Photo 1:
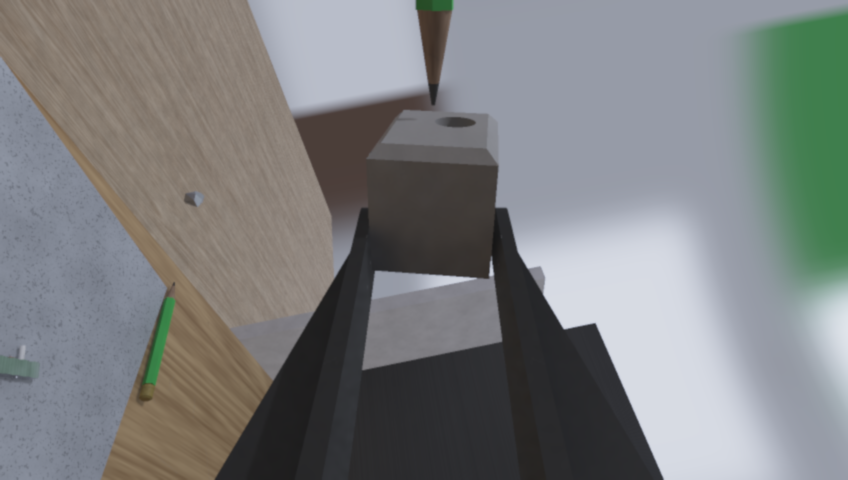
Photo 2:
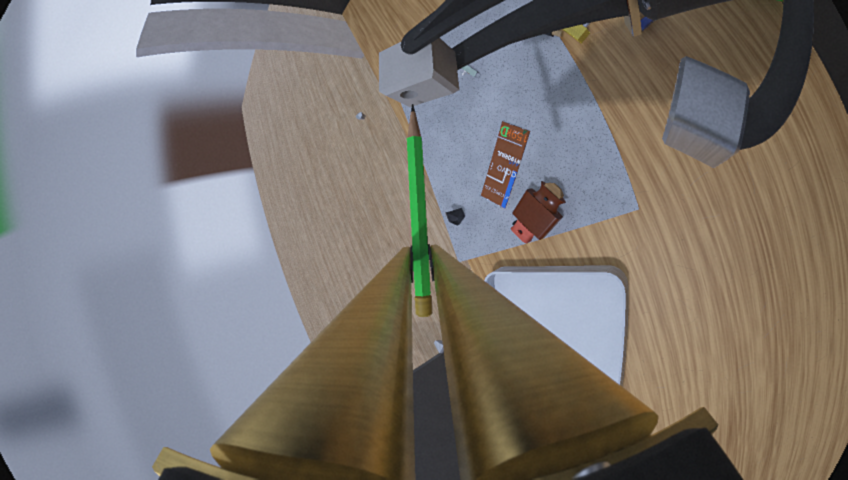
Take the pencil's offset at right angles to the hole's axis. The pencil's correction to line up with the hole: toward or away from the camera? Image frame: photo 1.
Toward

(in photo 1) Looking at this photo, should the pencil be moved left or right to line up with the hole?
It should be moved right.

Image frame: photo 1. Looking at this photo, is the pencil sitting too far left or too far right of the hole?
It's sitting too far left.

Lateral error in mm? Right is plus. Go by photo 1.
-5 mm
